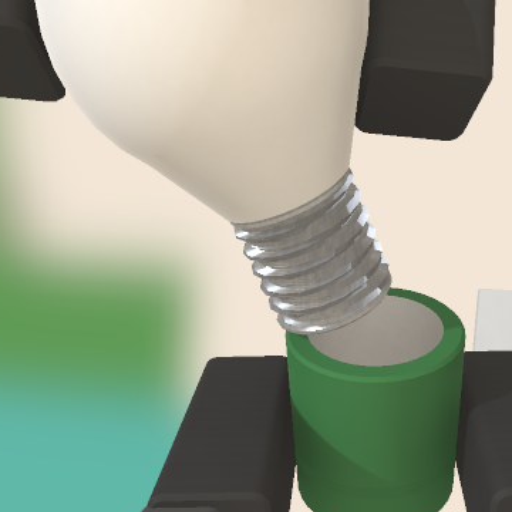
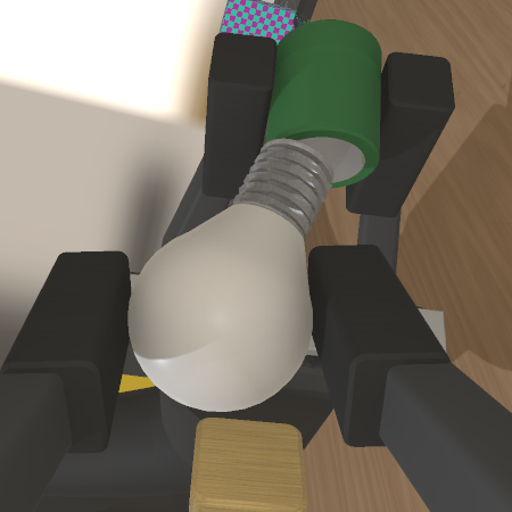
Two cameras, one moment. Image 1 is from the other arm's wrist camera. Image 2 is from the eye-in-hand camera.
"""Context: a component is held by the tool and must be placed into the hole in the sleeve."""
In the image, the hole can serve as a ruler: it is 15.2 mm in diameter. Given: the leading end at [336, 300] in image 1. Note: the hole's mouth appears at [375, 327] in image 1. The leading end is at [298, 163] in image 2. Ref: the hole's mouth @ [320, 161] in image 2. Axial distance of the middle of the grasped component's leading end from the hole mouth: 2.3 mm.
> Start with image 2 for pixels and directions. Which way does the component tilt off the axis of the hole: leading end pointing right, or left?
right
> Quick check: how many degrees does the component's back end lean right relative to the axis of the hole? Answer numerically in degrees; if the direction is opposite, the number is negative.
-19
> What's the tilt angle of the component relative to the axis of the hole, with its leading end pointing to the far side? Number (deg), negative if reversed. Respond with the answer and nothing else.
+3
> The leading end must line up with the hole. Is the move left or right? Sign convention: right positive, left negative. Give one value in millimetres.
+3.9
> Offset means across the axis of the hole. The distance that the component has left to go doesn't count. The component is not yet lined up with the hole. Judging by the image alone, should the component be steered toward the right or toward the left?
Toward the right
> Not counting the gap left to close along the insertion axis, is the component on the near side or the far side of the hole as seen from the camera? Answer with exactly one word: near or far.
near
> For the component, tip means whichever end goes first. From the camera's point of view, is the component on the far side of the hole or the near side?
The near side
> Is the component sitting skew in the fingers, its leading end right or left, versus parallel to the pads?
right
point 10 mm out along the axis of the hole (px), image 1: [374, 244]
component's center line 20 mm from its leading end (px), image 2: [249, 259]
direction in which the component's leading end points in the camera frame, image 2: [0.44, -0.85, 0.30]
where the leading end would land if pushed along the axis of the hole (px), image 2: [298, 152]
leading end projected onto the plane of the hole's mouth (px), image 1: [336, 318]
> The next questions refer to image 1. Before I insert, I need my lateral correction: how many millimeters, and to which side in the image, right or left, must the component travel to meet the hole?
4.3 mm, right
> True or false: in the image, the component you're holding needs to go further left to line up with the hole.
False
